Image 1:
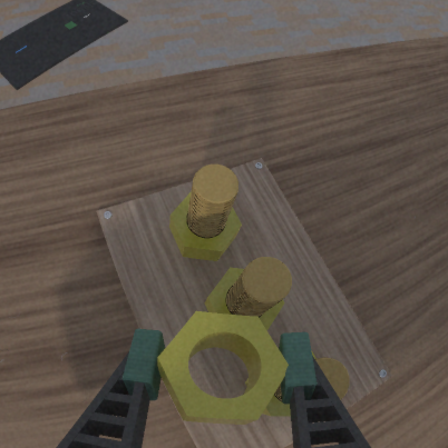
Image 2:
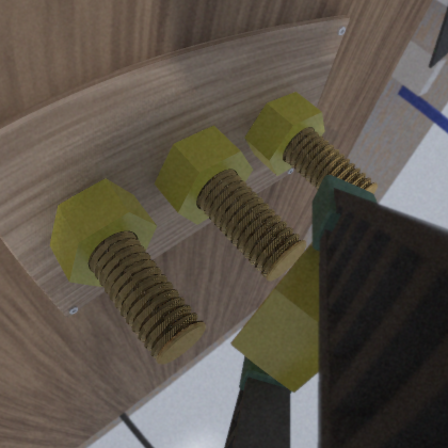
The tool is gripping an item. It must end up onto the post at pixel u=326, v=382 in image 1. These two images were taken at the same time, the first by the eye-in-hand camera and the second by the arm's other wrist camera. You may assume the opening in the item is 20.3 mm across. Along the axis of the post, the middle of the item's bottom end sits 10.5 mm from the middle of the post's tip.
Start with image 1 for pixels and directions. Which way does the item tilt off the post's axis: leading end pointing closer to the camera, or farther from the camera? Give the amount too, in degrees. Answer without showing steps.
0 degrees

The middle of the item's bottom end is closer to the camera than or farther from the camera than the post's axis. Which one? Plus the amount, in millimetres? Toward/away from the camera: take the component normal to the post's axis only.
closer, 41.0 mm

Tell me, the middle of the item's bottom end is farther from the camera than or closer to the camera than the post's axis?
closer

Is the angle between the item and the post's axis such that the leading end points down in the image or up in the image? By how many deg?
down, 12 degrees

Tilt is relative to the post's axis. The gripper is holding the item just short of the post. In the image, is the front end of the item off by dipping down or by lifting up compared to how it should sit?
down
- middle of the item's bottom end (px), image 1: [216, 376]
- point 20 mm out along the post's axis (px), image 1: [350, 380]
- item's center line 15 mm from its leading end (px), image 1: [224, 366]
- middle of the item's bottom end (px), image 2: [279, 283]
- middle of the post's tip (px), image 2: [183, 345]
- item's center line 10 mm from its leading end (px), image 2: [313, 310]
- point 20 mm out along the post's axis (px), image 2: [228, 395]
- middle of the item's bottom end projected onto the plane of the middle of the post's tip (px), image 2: [249, 251]
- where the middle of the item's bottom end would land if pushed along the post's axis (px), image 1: [212, 376]
